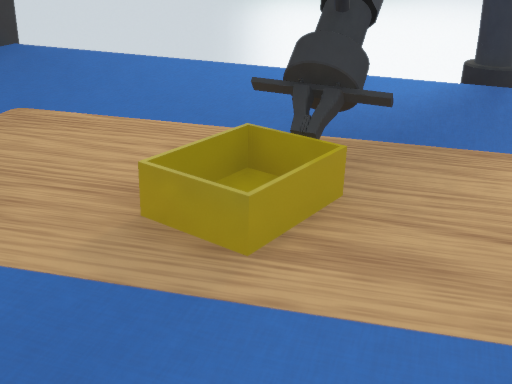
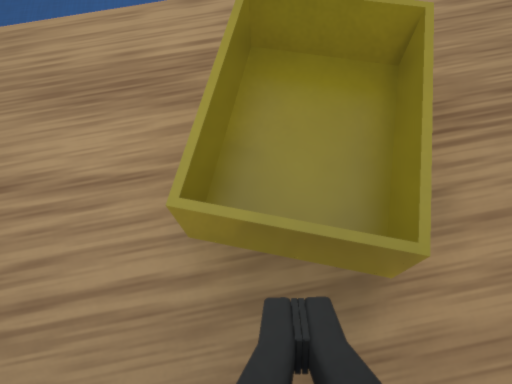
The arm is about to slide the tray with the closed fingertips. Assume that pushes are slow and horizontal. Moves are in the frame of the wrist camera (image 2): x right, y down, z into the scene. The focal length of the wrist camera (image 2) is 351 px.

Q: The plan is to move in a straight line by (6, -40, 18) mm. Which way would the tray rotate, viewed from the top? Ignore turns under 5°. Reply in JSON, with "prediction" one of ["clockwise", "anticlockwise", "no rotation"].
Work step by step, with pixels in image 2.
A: The push goes from (296, 314) to (307, 198).
In image 2, it goes mostly up.
The center of mass is at (310, 126). Projected to the push's height, it's at (314, 106).
The push's line passes through the center of mass.
Pushing up, through the center of mass, slides it with almost no turn.
Answer: {"prediction": "no rotation"}
